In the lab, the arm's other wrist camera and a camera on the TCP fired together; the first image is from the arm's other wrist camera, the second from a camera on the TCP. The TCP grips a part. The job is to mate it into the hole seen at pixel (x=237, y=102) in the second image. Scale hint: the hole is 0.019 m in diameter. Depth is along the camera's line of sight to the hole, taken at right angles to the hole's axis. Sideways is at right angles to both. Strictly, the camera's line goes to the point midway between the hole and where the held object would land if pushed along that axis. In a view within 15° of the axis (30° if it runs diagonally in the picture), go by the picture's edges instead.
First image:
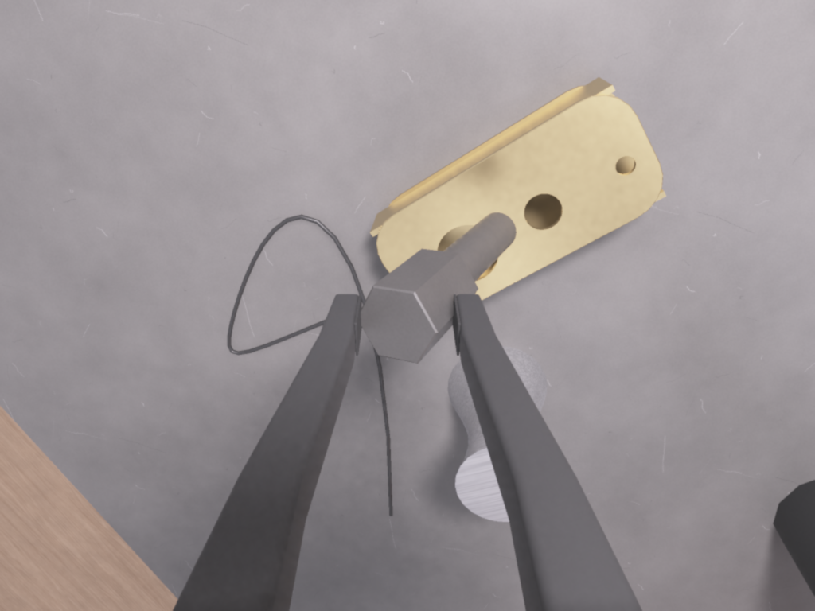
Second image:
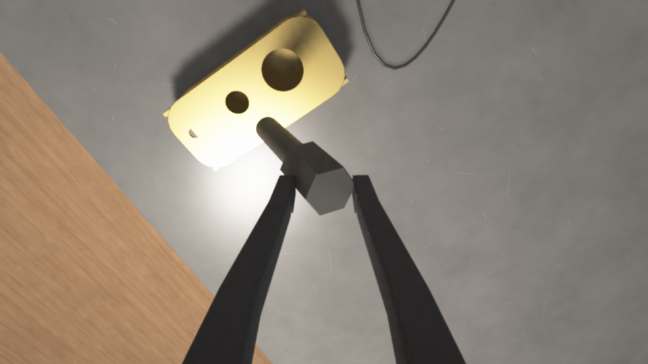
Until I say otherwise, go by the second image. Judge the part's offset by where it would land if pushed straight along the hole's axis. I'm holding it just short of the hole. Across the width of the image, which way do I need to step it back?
To the left.

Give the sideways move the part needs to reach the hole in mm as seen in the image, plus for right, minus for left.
-25.8 mm

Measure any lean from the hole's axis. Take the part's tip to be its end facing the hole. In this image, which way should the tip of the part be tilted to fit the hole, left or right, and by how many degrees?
Right, 20 degrees

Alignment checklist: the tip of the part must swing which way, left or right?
right
